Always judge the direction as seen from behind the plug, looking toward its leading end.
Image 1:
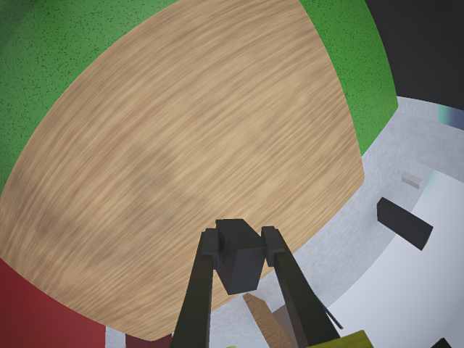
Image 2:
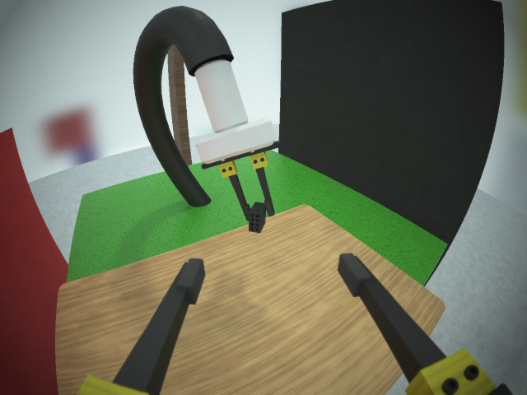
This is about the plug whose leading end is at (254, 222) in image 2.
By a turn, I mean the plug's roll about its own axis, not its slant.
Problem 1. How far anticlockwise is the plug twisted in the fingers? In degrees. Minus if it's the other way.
+19.2
